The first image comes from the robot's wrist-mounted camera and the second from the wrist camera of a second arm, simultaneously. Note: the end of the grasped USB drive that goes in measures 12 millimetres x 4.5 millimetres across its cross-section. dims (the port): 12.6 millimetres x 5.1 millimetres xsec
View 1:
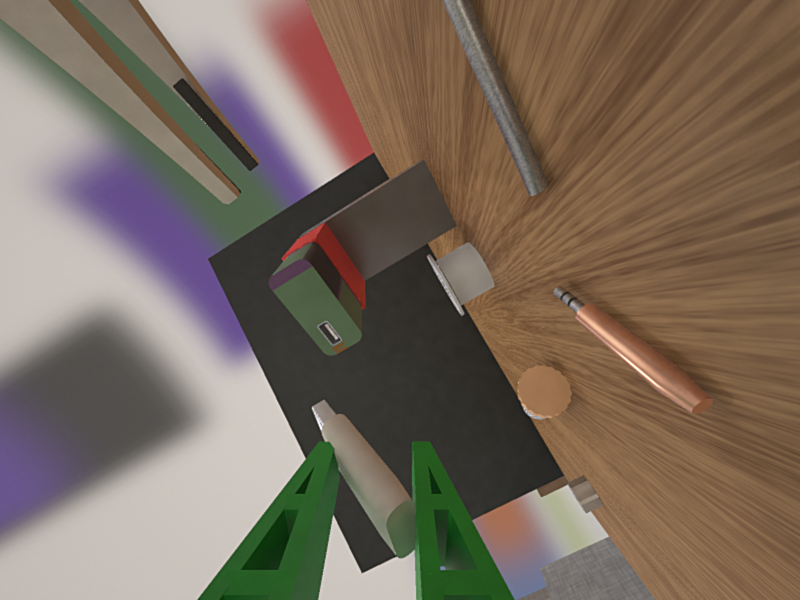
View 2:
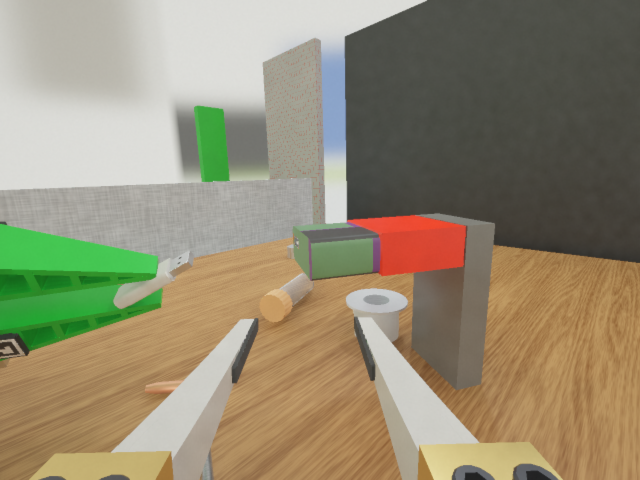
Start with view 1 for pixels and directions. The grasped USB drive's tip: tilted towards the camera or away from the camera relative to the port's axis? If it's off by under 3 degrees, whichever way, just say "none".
Away
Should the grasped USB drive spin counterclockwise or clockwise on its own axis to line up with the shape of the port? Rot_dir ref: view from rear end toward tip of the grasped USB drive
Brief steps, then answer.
Across its tip, its midline runs from [317, 421] to [329, 413]
Matched to the port, that would run from [318, 422] to [328, 411]
So it's rolled about 18° clockwise
Final answer: Counterclockwise
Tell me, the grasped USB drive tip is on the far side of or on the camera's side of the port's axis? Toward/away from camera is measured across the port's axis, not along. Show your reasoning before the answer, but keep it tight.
View 1: tip at [323, 417], port at [329, 333]
View 2: tip at [191, 258], port at [296, 242]
Let g be the gap along the axis, d the offset away from view 1's camera, and s the offset to the right in view 1
s ≈ 2.9 mm
In view 1 it looks 26.6 mm out along the axis: 0.48 g + 0.87 d - 0.02 s = 26.6
In view 2 it looks 59.1 mm out along the axis: 0.98 g + 0.1 d + 0.15 s = 59.1
Solving: g = 60.1 mm, d = -2.5 mm
Final answer: Camera's side
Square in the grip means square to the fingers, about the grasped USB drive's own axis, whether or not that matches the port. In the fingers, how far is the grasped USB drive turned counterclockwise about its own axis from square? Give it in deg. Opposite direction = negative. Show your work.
Across its tip, its midline runs from [317, 421] to [329, 413]
Square in the fingers, that would run from [316, 419] to [330, 414]
So it's rolled about 14° counterclockwise
Final answer: 14
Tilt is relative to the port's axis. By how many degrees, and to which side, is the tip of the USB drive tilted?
26° to the left
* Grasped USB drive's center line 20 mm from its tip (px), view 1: [351, 455]
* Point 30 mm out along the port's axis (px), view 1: [323, 368]
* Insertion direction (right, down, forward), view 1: [-0.11, -0.38, 0.92]
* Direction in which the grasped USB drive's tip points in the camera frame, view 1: [-0.57, -0.23, 0.79]
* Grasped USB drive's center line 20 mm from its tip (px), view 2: [160, 275]
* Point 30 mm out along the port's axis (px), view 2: [245, 246]
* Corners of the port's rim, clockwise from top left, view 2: [294, 236], [298, 240], [298, 248], [294, 244]
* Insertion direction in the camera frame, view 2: [0.96, -0.08, 0.25]
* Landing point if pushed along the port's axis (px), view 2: [296, 248]
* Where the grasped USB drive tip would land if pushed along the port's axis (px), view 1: [336, 329]
